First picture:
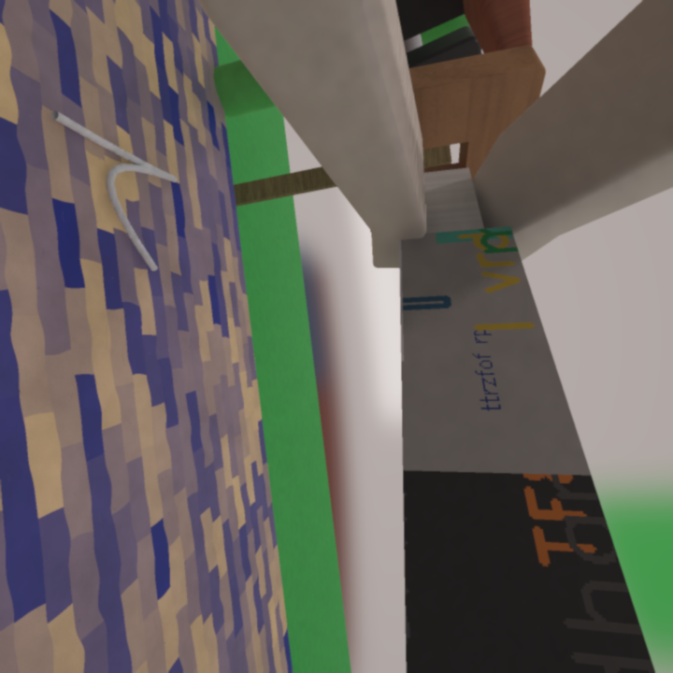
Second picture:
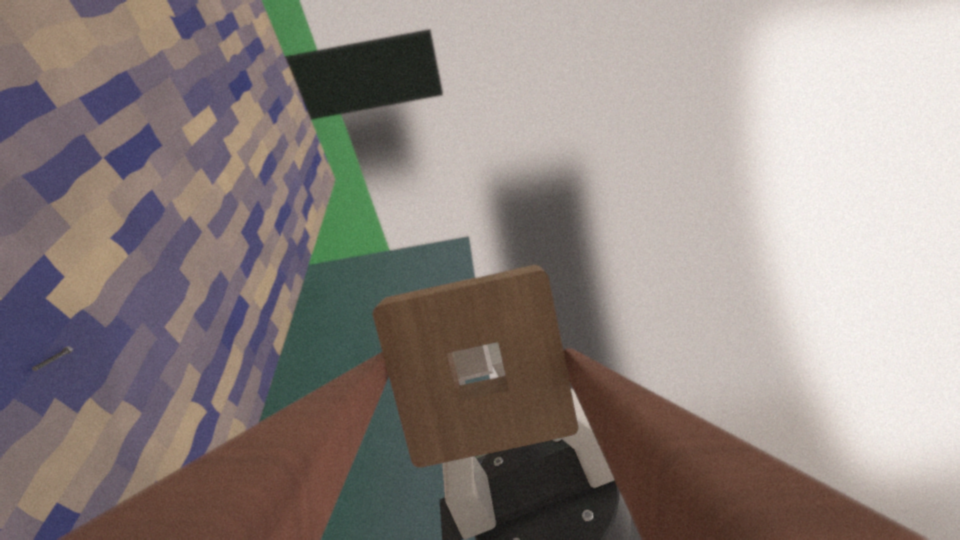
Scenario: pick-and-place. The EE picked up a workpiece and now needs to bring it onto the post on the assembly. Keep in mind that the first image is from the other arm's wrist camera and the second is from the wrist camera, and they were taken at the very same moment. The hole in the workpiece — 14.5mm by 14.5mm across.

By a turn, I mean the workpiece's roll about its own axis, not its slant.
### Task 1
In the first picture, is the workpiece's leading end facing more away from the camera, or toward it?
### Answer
toward

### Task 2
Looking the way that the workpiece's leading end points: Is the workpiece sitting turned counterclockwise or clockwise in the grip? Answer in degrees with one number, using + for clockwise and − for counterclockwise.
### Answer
-12

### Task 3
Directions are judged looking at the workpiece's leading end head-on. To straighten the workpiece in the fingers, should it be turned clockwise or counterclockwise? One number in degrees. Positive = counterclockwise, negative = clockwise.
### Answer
12

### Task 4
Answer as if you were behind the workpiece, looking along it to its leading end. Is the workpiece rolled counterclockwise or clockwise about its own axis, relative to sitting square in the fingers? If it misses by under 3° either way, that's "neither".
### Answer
counterclockwise

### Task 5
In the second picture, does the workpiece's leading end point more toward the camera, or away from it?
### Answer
away
